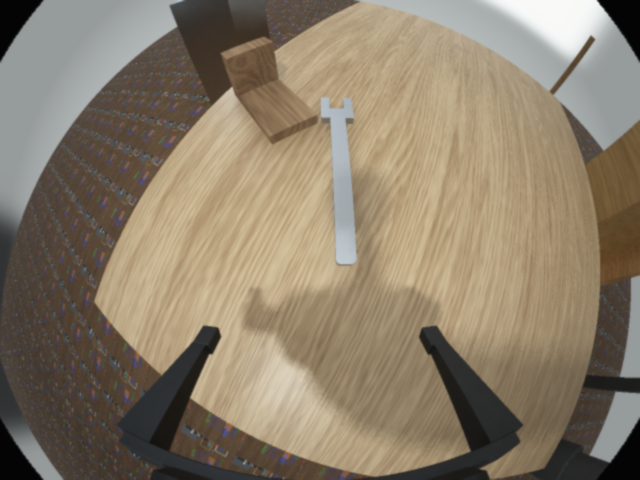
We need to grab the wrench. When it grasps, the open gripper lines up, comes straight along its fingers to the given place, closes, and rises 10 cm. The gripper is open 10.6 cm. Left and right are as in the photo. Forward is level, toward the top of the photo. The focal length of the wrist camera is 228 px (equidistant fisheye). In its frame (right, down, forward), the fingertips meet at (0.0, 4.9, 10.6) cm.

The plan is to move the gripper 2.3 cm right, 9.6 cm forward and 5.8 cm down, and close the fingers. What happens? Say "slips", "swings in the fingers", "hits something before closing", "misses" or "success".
success

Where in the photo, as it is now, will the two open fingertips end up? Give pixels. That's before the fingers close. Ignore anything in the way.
(284, 208) and (406, 209)

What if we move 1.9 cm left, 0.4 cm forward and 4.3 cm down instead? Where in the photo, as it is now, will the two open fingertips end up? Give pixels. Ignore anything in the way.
(221, 319) and (369, 323)

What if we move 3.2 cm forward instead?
(222, 273) and (417, 273)

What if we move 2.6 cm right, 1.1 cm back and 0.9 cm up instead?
(262, 361) and (467, 347)

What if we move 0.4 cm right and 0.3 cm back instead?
(226, 338) and (425, 336)
